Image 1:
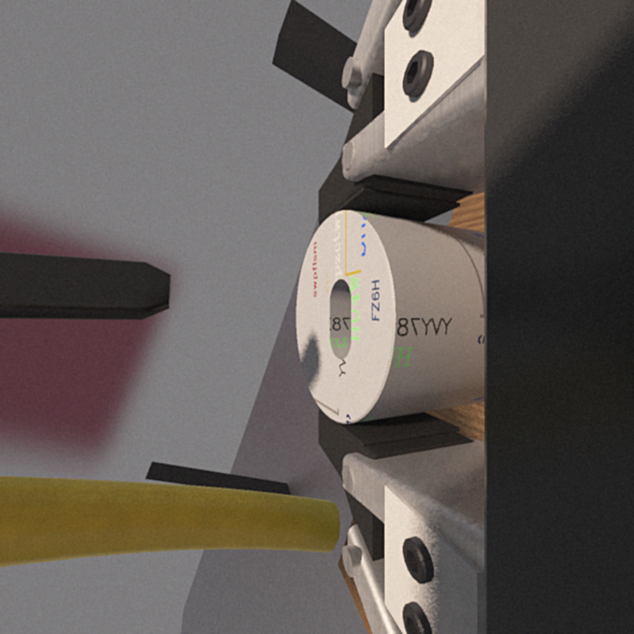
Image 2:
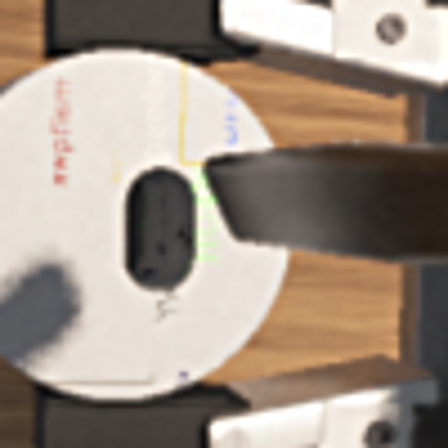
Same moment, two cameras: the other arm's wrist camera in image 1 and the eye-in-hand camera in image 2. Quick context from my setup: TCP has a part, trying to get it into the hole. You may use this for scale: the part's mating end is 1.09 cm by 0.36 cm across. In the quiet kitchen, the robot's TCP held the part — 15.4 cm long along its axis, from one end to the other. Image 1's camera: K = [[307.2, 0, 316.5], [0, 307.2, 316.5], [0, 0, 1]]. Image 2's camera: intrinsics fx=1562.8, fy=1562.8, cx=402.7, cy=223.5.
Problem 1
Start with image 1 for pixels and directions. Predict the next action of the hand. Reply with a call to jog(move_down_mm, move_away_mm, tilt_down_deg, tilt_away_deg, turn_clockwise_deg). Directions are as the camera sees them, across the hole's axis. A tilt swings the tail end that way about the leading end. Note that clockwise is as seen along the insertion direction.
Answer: jog(4.9, -0.3, 1, -2, 26)
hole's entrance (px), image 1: [339, 319]
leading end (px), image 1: [170, 291]
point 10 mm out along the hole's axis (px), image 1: [296, 319]
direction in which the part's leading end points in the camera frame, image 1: [0.93, 0.01, 0.37]
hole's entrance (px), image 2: [160, 229]
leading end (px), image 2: [222, 198]
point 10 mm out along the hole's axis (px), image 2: [176, 232]
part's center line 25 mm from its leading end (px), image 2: [276, 199]
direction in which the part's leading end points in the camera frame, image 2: [-0.33, -0.02, 0.94]
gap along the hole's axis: 33 mm
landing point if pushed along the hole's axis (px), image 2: [160, 193]
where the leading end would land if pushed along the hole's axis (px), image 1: [339, 296]
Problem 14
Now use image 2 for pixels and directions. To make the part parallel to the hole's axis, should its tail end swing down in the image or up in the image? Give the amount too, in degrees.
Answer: 1° down
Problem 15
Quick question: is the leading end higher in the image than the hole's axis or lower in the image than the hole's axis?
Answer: higher
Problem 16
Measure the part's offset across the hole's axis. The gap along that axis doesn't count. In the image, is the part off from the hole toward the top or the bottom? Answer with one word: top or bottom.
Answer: top
